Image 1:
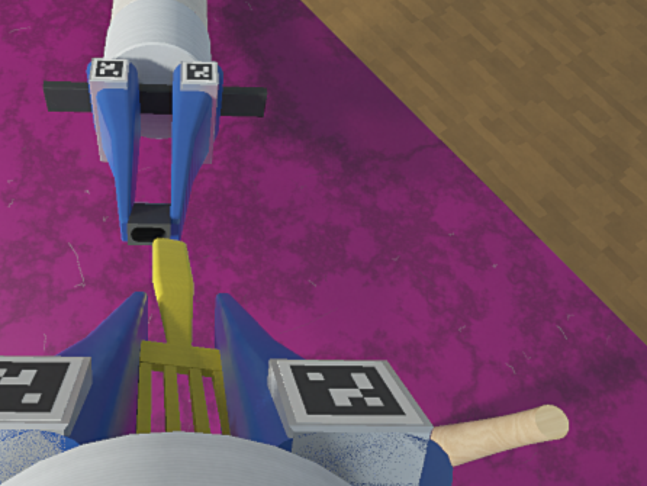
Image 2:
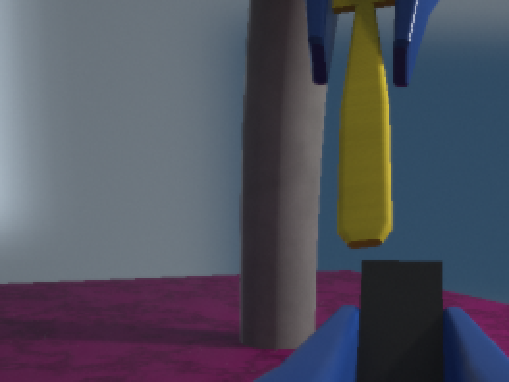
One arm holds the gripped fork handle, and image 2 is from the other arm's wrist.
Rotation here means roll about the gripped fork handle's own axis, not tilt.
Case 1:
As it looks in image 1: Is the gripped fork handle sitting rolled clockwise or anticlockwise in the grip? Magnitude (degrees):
clockwise, 8°
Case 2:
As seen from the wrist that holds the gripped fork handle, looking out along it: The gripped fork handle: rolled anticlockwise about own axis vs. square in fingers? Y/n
no
